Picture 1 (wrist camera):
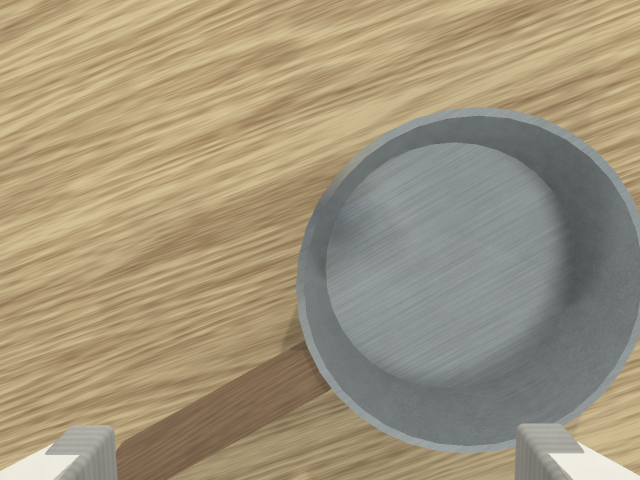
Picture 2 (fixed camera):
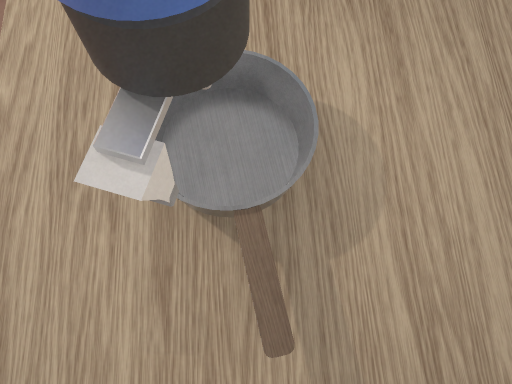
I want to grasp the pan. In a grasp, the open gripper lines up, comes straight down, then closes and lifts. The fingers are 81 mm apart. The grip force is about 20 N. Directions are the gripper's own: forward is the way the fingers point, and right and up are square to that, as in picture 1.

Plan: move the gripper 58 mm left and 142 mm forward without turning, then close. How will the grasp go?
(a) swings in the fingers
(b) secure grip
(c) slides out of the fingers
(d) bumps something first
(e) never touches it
d
